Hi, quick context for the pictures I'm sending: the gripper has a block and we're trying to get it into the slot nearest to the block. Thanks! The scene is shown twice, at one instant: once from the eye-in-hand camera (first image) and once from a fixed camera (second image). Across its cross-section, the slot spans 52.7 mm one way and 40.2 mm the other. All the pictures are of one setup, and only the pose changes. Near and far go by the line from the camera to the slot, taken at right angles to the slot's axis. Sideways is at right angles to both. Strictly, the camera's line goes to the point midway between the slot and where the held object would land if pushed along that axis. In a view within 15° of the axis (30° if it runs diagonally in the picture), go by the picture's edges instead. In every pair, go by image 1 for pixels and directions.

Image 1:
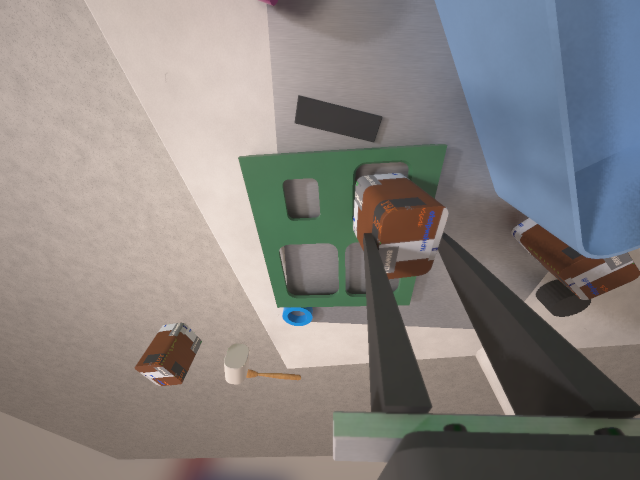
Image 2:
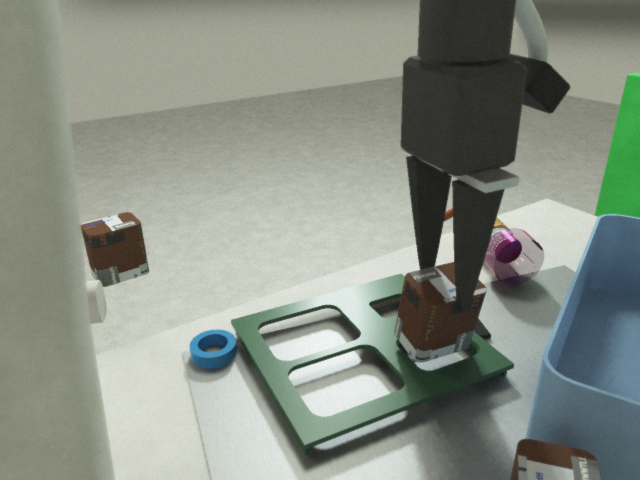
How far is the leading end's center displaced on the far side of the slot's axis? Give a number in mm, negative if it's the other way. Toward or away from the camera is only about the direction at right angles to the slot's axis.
+2.7
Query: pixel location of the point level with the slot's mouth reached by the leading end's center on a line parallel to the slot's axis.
[376, 202]
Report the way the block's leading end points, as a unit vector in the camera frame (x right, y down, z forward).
[-0.13, -0.56, 0.82]

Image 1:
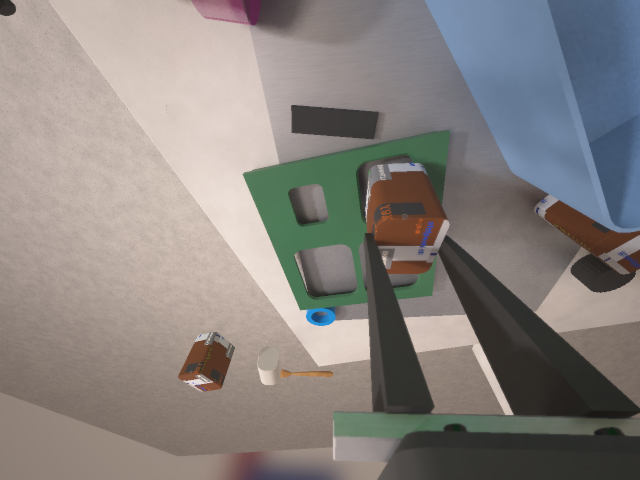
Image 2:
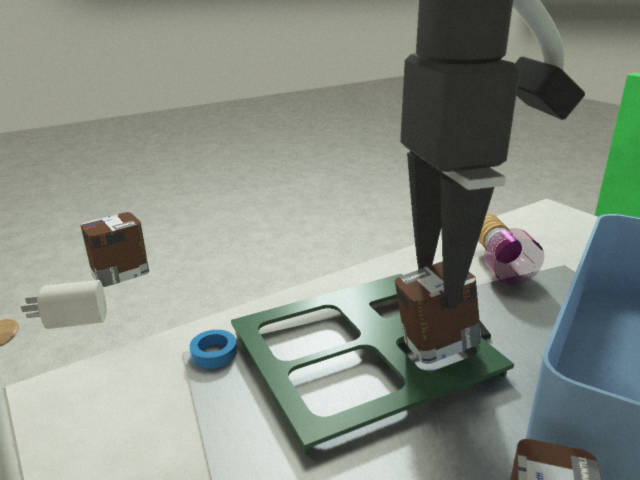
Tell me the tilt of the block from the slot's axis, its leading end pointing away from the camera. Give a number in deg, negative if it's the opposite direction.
-8
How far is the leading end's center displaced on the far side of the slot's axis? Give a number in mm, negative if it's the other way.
-0.6
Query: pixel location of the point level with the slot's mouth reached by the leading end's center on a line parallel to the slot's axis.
[390, 190]
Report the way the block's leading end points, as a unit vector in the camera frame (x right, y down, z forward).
[0.06, -0.74, 0.67]
